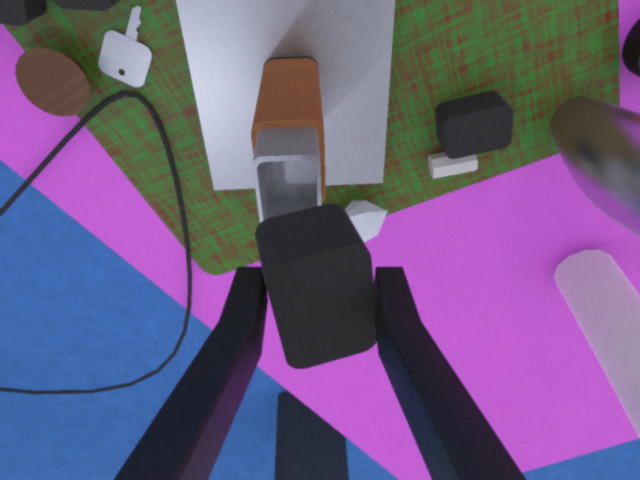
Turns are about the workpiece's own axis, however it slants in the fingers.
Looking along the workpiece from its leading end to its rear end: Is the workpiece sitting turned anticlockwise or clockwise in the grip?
Clockwise
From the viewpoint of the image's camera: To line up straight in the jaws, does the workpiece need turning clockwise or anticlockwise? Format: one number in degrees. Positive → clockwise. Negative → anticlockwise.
8
